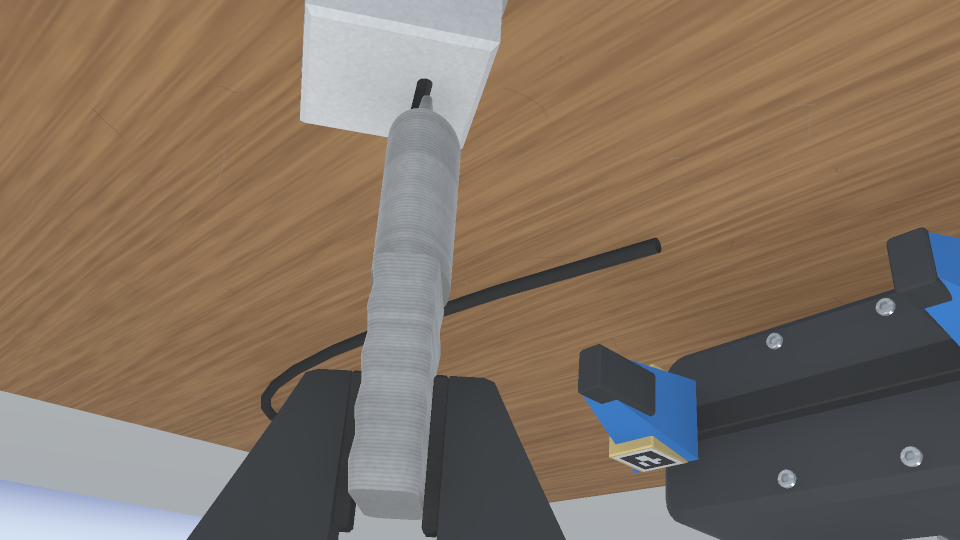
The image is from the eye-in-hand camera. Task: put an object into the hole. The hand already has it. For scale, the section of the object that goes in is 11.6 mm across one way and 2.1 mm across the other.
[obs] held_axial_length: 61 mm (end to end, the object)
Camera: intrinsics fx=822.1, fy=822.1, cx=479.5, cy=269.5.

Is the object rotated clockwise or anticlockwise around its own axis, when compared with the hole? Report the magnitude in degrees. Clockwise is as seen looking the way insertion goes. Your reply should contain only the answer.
Anticlockwise, 12°
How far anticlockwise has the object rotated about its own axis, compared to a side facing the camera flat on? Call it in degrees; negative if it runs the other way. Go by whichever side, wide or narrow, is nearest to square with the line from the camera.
6
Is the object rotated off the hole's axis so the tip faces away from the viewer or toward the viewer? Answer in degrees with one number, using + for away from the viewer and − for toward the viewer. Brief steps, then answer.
If it were straight, the object would be seen about 52° from end-on
It's seen about 54° from end-on
Its back end leans 54 - 52 = 2° away from the viewer, so its tip points toward the viewer
=> -2
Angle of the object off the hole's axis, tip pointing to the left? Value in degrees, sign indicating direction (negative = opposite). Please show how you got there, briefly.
Tip at [428, 112]
50 mm back along its center line: [397, 419]
If it were straight, that would be at [396, 417]
The difference has a component of 1.4 px to the right
At about 7.62 px/mm, that's 1.4 / 7.62 = 0.2 mm
Its back end leans asin(0.2 / 50) = 0° that way
=> 0
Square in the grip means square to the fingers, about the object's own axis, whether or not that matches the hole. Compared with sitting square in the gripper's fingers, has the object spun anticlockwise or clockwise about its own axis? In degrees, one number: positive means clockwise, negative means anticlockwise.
0
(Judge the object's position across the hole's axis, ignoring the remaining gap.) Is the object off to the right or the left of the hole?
It's off to the right.
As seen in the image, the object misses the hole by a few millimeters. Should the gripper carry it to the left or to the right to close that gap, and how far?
To the left, 1.5 mm
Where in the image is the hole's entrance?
[420, 102]
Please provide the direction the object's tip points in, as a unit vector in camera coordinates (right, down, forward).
[0.05, -0.90, 0.44]
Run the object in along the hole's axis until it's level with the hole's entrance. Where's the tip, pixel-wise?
[429, 105]
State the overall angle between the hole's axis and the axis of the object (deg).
1°
